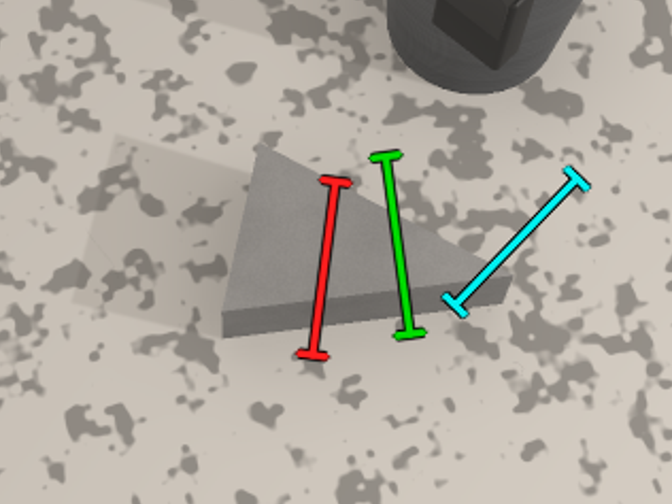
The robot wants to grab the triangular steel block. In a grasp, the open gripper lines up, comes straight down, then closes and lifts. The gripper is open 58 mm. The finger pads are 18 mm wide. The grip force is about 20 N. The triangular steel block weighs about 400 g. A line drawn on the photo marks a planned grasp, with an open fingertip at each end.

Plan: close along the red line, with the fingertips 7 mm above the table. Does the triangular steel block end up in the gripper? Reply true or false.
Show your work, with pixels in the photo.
Open fingertips: (312, 355) and (335, 181)
Way in: clear.
The fingers overlap it by 16 mm from their tips.
Width at the pads: 44 mm
Once gripped, the pads press on it about 20° from head-on.
Weight: about 400 g
Center of mass: (328, 256), 2 mm horizontally from the middle of where it's gripped
The pads can hold that.
Answer: true
